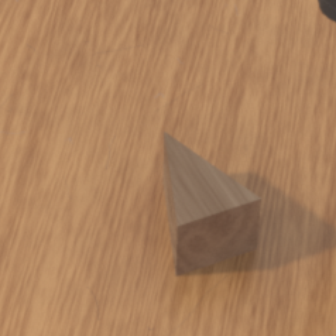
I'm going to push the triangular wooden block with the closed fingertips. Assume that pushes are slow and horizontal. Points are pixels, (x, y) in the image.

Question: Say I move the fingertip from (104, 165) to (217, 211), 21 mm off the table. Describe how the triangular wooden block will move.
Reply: It slides along with almost no turn.
